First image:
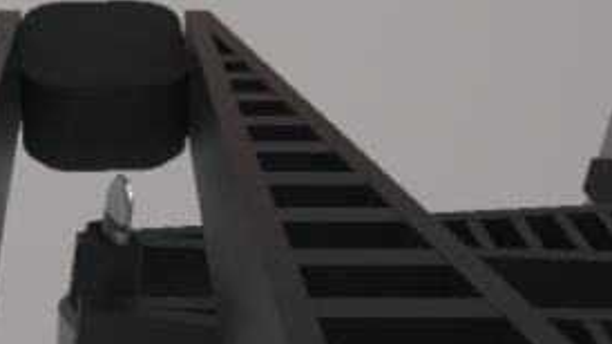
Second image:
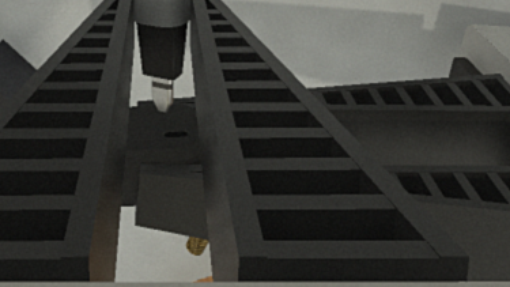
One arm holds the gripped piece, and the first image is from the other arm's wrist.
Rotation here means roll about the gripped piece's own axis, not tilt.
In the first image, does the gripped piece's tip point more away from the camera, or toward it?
toward
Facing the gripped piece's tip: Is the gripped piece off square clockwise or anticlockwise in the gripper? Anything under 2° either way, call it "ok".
anticlockwise
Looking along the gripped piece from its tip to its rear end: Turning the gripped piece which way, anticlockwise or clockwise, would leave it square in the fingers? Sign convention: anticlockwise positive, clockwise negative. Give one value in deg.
-26.8
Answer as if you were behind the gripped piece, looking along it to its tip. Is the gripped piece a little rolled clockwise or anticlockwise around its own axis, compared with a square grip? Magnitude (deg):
26.8° clockwise
